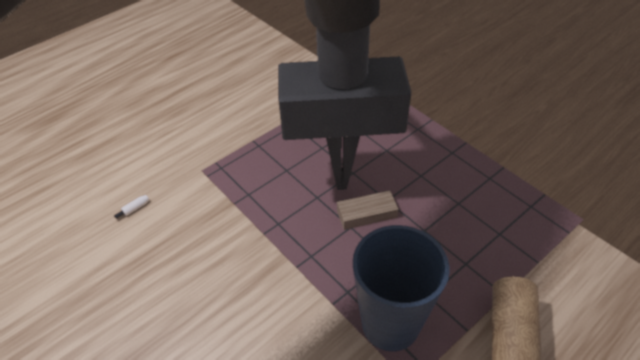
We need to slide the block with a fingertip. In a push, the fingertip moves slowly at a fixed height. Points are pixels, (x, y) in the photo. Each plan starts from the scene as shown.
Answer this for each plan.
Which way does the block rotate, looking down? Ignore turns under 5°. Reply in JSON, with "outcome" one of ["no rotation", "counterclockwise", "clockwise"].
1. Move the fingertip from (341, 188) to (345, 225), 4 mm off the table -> {"outcome": "counterclockwise"}
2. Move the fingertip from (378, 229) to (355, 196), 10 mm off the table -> {"outcome": "clockwise"}
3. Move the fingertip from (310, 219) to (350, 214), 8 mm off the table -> {"outcome": "no rotation"}
